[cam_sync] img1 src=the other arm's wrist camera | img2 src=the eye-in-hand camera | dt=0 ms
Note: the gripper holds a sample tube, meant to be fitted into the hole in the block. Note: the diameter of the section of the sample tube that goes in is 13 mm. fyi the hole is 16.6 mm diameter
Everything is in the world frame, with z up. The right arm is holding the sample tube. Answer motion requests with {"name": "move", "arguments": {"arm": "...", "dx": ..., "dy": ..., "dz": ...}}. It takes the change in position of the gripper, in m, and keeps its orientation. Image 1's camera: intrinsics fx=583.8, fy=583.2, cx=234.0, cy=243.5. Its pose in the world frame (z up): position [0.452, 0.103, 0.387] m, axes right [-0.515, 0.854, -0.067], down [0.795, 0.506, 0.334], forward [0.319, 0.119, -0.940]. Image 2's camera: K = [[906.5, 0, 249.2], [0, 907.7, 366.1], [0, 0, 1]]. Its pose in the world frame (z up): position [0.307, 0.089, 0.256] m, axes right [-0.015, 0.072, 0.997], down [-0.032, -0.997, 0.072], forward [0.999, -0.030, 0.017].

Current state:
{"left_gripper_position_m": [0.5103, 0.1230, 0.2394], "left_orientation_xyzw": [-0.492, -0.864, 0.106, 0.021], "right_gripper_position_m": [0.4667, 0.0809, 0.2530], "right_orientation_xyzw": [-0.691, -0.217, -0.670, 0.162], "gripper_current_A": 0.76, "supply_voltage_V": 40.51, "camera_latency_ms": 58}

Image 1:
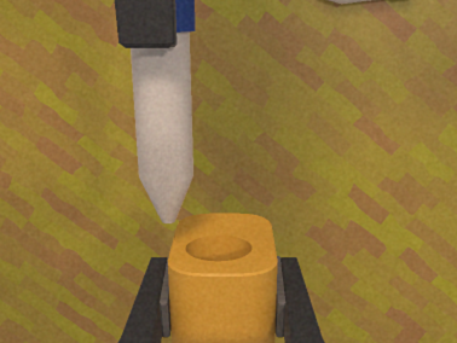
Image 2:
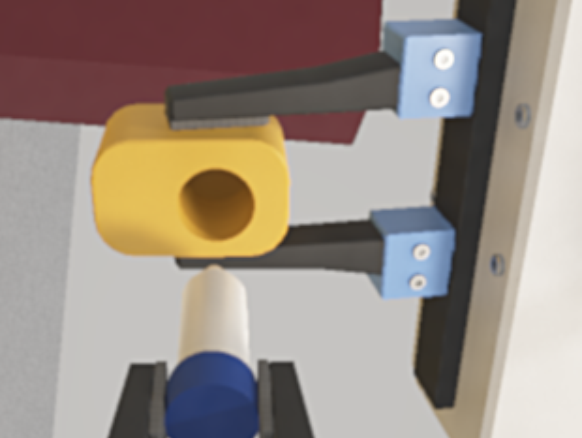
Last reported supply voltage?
40.51 V
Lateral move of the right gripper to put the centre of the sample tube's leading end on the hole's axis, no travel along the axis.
{"name": "move", "arguments": {"arm": "right", "dx": -0.0063, "dy": 0.0106, "dz": -0.0002}}
